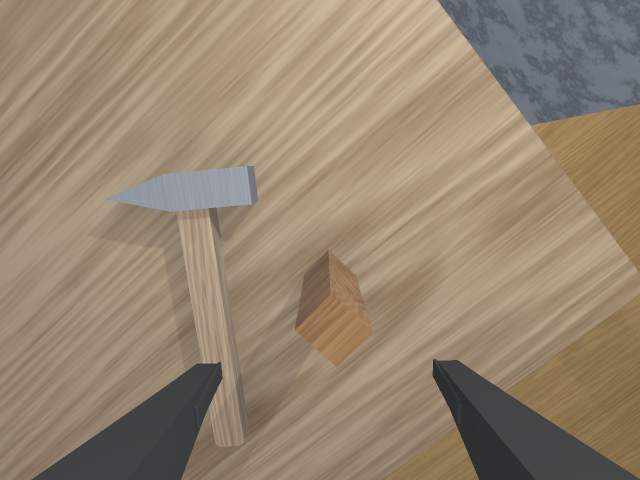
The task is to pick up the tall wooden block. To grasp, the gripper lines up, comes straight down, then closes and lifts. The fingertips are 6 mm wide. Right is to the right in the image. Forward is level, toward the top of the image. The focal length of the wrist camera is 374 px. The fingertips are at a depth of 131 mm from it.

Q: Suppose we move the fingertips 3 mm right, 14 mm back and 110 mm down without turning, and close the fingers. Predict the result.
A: It's held firmly, and lifts cleanly.

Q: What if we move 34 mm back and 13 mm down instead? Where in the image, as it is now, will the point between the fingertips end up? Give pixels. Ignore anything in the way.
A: [326, 428]

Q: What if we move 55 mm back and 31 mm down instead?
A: [325, 443]
